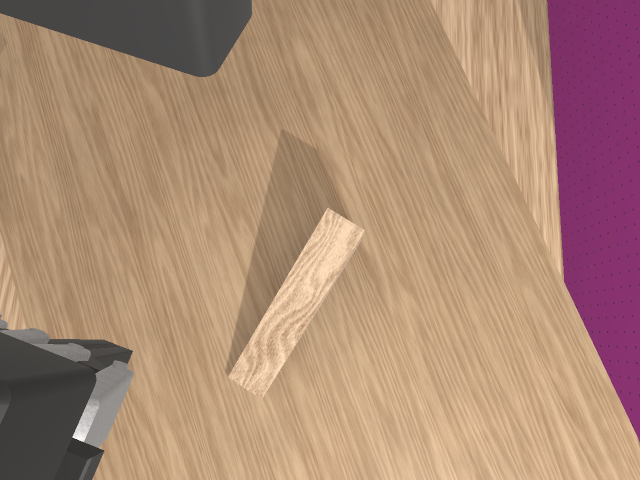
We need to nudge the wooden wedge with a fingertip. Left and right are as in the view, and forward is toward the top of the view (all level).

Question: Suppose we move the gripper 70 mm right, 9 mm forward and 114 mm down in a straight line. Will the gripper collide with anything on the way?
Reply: Yes
